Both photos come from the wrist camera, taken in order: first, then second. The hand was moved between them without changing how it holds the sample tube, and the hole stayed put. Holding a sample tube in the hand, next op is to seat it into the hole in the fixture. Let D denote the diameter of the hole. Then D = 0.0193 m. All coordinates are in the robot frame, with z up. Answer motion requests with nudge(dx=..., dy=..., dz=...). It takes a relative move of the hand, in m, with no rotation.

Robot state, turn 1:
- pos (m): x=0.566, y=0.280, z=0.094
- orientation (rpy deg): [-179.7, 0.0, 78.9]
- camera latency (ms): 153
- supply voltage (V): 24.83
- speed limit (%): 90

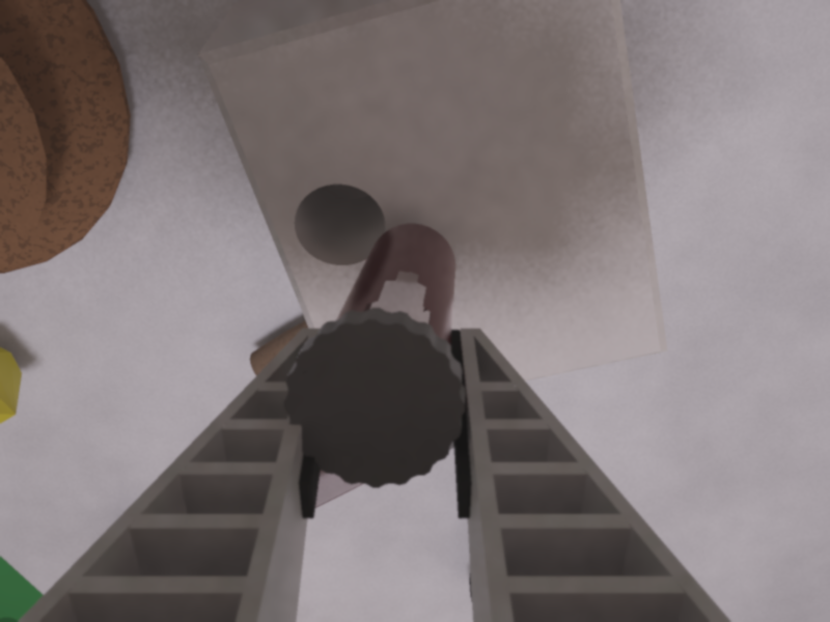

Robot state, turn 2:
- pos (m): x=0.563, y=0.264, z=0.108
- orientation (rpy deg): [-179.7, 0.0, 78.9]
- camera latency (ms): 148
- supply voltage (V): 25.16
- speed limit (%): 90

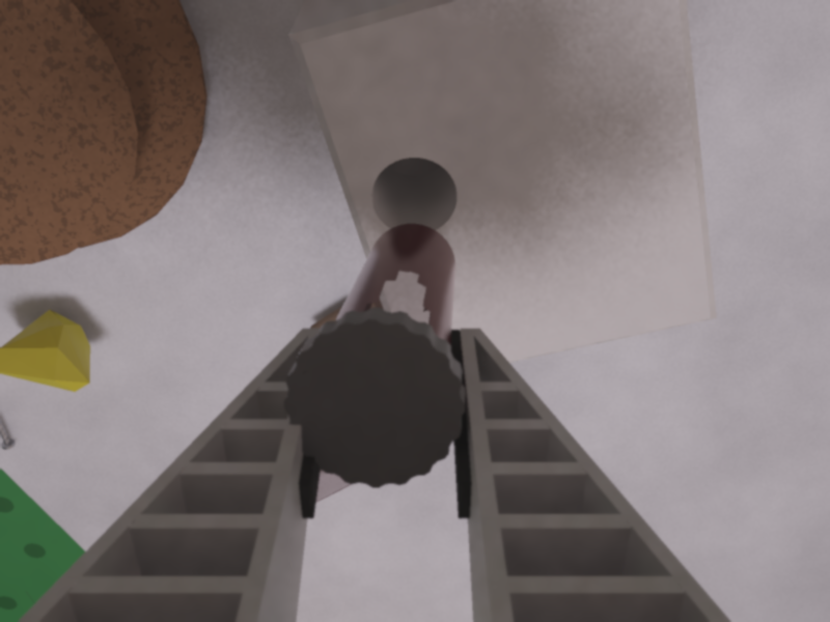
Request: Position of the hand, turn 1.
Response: x=0.566, y=0.280, z=0.094

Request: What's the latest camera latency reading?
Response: 148 ms
